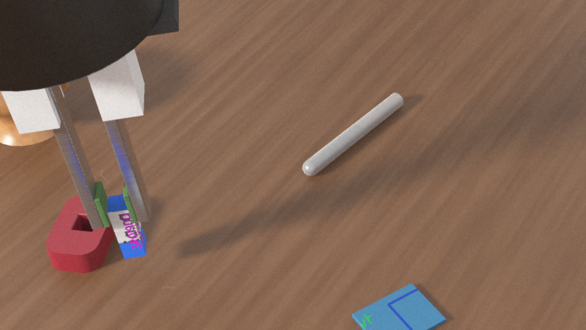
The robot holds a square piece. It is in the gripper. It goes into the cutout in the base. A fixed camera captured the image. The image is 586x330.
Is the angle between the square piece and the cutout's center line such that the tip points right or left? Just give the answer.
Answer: Right
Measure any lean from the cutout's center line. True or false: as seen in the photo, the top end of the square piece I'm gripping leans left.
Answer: True
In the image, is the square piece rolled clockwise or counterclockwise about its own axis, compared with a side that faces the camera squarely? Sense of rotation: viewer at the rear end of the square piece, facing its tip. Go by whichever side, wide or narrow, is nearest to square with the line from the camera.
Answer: Clockwise
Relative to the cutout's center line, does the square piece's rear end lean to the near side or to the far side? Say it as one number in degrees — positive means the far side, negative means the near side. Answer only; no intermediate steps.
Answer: -1
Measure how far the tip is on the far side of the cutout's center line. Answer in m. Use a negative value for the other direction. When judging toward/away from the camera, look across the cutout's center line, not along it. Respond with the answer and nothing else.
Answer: -0.0254
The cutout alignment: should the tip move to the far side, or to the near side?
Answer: Far side
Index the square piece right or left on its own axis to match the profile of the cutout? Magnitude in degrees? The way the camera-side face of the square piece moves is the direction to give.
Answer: Left, 15 degrees
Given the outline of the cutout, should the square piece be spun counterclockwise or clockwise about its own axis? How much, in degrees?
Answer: Clockwise, 15 degrees
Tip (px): (135, 249)
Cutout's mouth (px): (85, 222)
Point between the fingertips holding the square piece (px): (121, 215)
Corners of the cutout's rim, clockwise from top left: (78, 213), (99, 216), (92, 231), (71, 229)
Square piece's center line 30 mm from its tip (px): (119, 203)
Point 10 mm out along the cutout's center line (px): (81, 207)
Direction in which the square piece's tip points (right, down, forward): [0.12, 0.72, 0.69]
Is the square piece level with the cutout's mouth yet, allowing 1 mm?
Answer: Yes
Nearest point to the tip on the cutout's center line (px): (85, 221)
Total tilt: 5 degrees
